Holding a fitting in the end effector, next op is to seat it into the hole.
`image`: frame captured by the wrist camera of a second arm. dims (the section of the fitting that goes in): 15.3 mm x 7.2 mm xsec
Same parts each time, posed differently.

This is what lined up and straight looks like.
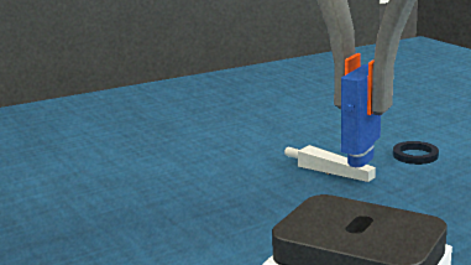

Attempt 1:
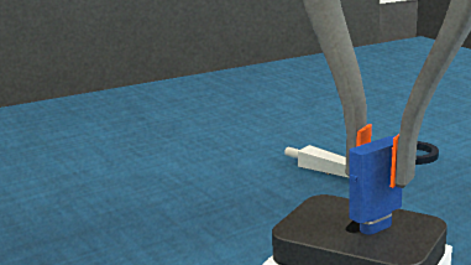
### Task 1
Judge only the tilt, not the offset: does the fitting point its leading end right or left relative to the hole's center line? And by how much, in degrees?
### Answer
0.6 degrees right
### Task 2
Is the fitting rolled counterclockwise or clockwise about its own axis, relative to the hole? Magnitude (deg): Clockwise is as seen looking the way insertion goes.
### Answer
24.8 degrees clockwise
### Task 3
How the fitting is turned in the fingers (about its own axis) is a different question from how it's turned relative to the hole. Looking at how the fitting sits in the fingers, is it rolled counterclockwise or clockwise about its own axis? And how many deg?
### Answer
24.7 degrees clockwise

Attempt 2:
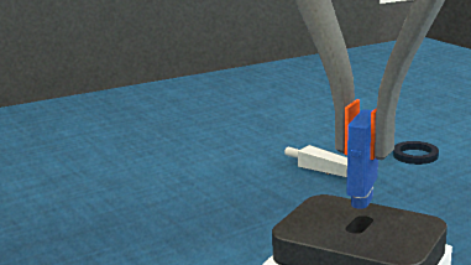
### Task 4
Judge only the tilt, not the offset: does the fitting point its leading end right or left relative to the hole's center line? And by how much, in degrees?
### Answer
0.5 degrees left
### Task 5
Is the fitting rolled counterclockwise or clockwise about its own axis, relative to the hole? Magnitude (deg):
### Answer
8.7 degrees counterclockwise
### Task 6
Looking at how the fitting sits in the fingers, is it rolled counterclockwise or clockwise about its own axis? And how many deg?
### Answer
8.7 degrees counterclockwise

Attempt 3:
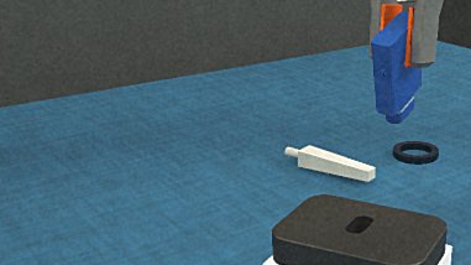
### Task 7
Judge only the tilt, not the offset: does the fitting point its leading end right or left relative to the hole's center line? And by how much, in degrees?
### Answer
4.9 degrees right
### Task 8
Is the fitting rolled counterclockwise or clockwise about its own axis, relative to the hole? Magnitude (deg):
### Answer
7.6 degrees clockwise
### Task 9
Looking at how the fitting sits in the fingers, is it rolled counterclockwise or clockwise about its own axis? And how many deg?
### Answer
2.7 degrees counterclockwise

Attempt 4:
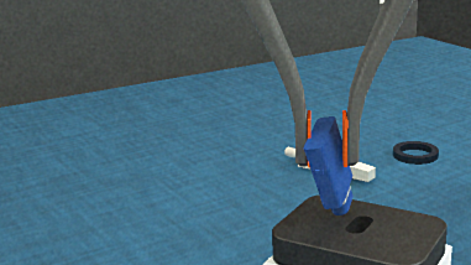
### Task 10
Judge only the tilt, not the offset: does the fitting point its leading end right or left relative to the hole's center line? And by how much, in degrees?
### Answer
15.0 degrees right
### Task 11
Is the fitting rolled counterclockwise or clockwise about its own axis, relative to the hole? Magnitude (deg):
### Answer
10.3 degrees counterclockwise
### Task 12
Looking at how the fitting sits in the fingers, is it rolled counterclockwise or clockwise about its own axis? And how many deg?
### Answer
15.8 degrees clockwise
